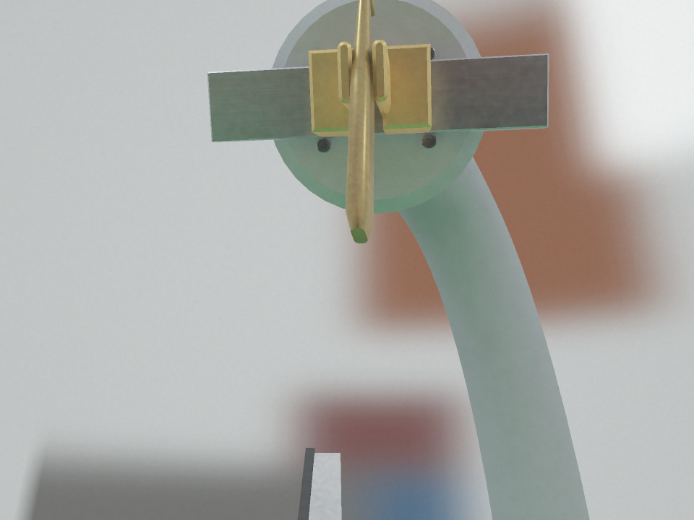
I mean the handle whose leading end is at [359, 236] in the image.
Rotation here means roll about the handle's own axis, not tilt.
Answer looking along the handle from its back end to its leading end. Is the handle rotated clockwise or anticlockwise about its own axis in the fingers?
clockwise

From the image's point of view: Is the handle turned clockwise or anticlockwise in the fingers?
anticlockwise
